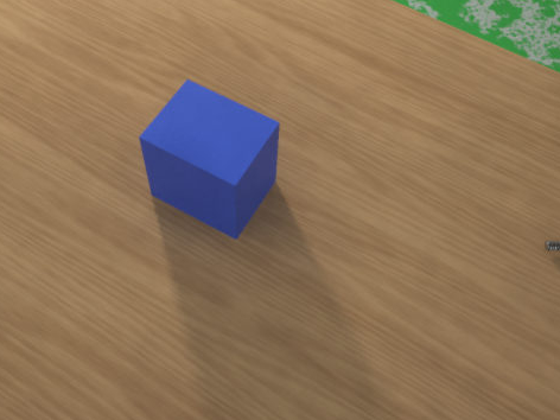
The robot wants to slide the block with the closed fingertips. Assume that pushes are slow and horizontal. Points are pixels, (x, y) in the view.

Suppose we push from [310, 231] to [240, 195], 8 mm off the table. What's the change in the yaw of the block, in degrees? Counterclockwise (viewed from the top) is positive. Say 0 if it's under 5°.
0

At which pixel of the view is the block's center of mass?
[212, 160]

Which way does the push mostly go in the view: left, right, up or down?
left
